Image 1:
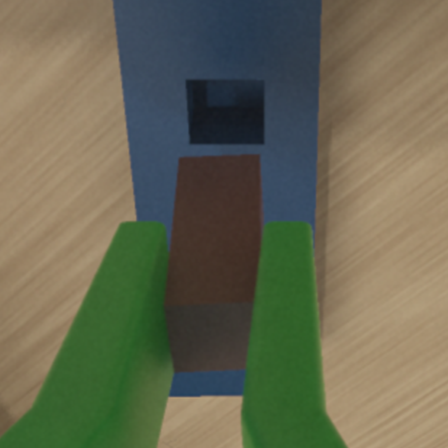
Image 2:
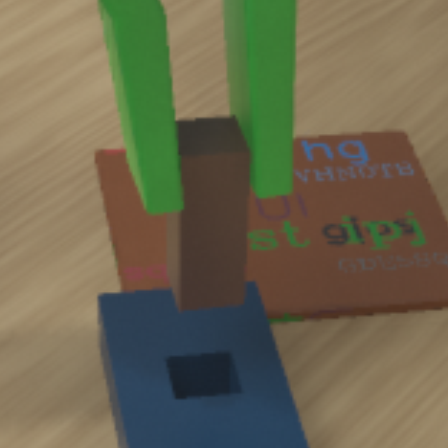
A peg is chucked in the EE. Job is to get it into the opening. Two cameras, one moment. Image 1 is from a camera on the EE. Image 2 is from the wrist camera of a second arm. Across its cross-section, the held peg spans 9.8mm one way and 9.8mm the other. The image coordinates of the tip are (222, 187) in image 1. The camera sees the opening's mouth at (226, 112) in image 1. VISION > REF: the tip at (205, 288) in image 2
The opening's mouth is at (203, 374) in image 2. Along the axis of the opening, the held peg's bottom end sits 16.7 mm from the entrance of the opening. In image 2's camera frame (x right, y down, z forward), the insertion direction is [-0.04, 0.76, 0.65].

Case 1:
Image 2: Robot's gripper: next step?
Roll the peg 2° clockwise, as seen from its rear end. Then slide it straight in.
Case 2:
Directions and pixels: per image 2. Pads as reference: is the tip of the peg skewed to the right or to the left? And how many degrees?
4° left
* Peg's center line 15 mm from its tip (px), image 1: (219, 268)
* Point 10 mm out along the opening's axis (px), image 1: (223, 155)
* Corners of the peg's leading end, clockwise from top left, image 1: (178, 156), (260, 153), (263, 217), (186, 220)
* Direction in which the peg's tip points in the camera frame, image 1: [-0.06, -0.62, 0.79]
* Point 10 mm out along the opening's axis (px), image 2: (204, 323)
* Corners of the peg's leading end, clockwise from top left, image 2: (166, 272), (230, 266), (244, 304), (178, 311)
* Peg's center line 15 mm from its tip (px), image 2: (207, 203)
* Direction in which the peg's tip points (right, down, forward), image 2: [-0.05, 0.76, 0.65]
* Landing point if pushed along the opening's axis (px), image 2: (203, 375)
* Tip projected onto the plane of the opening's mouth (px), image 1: (226, 114)
